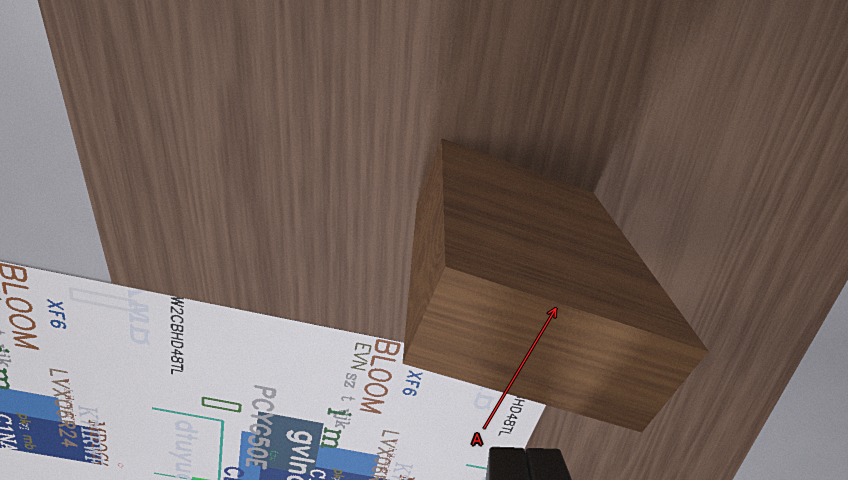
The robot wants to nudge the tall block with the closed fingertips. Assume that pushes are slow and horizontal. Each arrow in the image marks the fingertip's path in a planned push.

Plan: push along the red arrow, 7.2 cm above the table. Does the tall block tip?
Yes

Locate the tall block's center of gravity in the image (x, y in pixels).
(522, 256)
